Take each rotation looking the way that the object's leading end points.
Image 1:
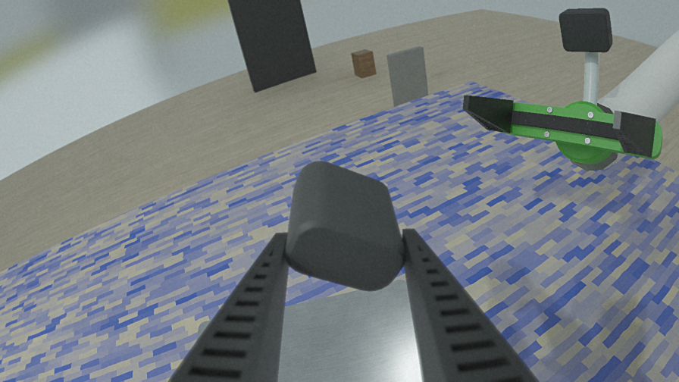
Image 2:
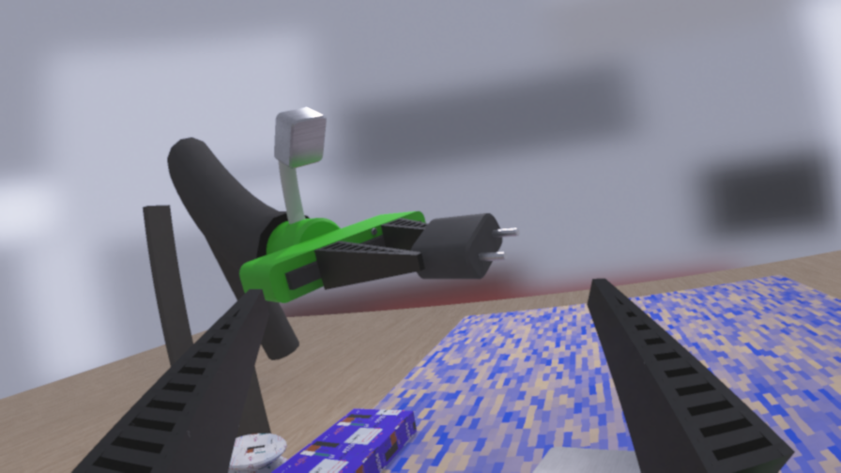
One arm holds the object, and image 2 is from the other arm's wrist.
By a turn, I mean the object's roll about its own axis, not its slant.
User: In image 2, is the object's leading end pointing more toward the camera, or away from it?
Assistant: Toward
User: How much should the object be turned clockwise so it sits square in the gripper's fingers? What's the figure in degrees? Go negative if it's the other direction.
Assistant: -25
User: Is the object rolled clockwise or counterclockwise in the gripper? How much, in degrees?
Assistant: Clockwise, 25°
